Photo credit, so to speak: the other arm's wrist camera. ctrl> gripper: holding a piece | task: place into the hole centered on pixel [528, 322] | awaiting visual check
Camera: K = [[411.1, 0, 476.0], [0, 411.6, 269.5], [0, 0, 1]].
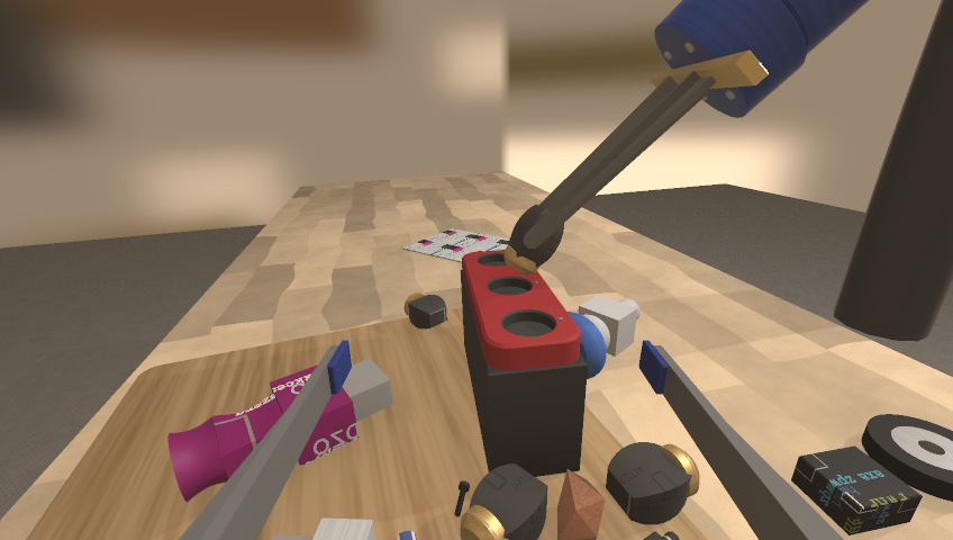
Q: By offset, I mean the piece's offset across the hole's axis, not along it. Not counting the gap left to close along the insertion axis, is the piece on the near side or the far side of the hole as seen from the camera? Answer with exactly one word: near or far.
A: far
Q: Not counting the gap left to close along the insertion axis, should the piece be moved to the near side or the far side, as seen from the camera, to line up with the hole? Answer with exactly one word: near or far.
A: near
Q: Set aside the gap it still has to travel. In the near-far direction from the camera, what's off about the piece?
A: It's too far from the camera.
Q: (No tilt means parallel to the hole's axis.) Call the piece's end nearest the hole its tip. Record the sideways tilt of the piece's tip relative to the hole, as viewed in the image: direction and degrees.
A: Left, 30°
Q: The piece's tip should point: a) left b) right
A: b
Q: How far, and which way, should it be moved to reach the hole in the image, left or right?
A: 6.8 mm right
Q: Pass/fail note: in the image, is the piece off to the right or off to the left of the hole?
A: Off to the left
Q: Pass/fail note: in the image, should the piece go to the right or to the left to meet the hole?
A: To the right
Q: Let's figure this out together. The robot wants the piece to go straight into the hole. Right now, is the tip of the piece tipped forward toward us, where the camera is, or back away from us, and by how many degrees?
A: Forward toward us, 13 degrees.
